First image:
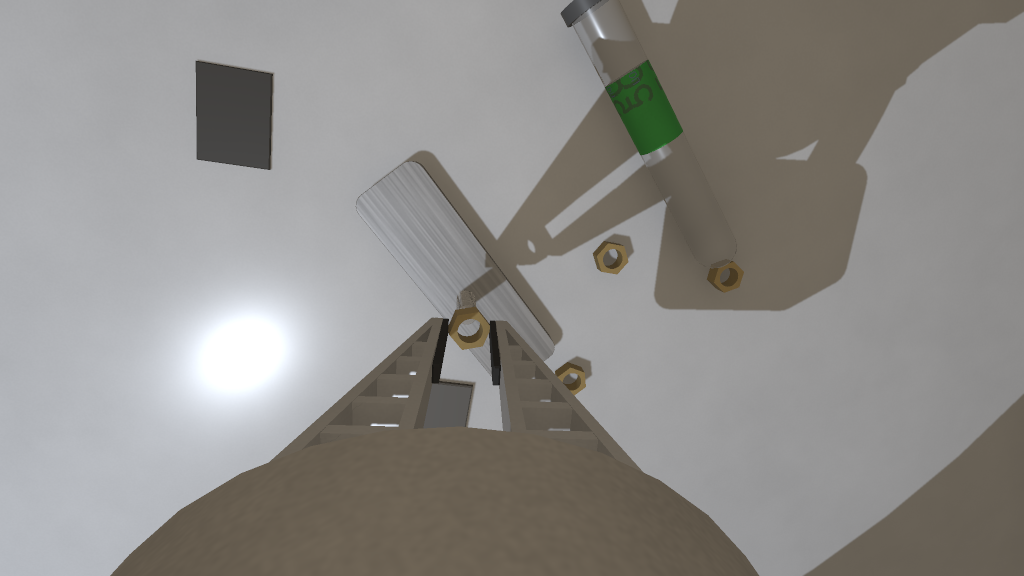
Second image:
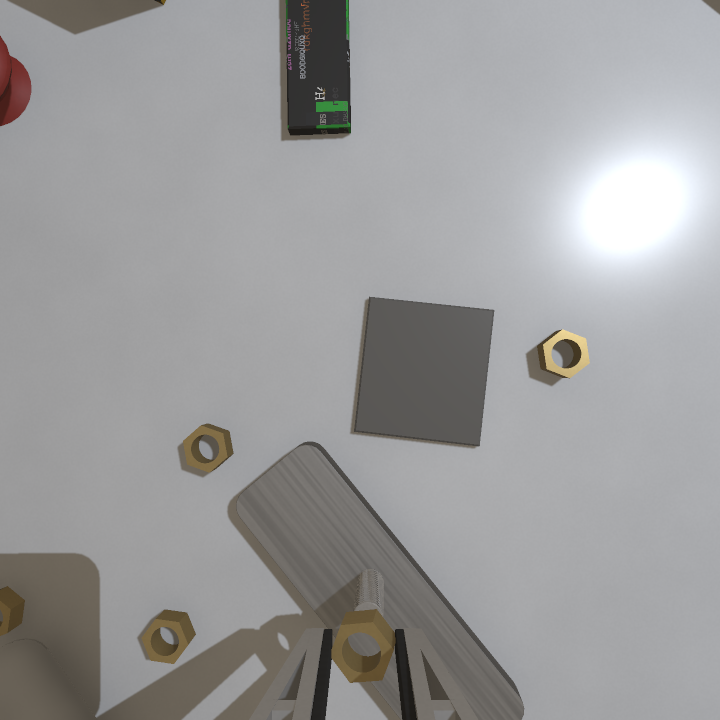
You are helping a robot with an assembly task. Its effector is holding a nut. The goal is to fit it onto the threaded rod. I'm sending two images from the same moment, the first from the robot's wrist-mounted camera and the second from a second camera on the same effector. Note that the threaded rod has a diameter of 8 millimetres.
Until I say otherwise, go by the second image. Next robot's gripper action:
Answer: Swing the nut's tail end 6 degrees right, pivoting on its leading end. Then slide it straight on.
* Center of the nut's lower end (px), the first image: (467, 324)
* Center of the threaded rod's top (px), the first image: (467, 315)
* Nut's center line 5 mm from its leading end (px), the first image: (469, 329)
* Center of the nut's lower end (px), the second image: (366, 637)
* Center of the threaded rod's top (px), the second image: (367, 617)
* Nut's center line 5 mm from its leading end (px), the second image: (362, 648)
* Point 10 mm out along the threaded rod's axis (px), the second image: (366, 637)
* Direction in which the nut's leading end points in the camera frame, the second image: [0.16, 0.02, 0.99]
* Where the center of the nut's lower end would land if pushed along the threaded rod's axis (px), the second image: (367, 616)
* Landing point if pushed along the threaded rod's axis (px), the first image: (467, 315)
